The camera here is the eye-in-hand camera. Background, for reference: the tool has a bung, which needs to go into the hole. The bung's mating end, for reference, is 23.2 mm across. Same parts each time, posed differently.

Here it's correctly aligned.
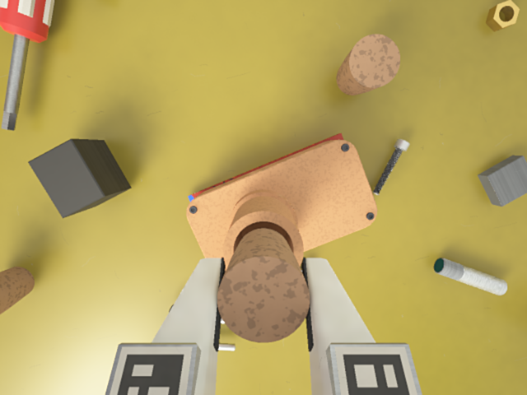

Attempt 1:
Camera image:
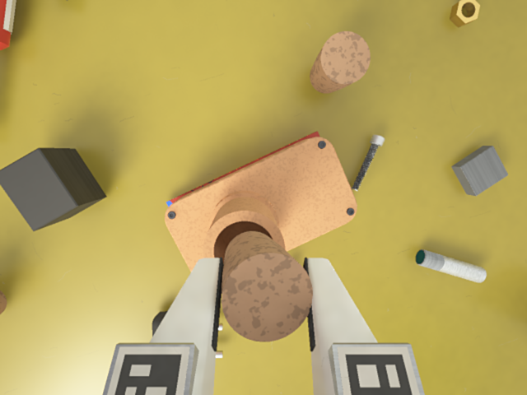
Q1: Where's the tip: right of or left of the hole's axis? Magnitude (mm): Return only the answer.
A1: Right, 3 mm
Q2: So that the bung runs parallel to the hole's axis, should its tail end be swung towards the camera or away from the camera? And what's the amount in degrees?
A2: Away, 2°
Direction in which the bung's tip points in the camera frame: [-0.16, -0.11, 0.98]
